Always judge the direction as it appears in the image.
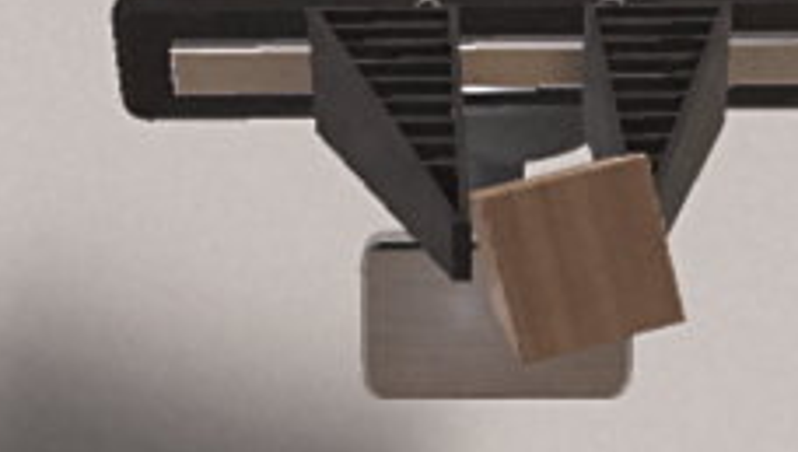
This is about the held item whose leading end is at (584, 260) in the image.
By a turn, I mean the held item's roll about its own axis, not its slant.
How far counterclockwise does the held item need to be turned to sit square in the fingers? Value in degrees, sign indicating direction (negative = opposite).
-13.2

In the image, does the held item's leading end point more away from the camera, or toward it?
Toward

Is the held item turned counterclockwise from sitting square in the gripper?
Yes
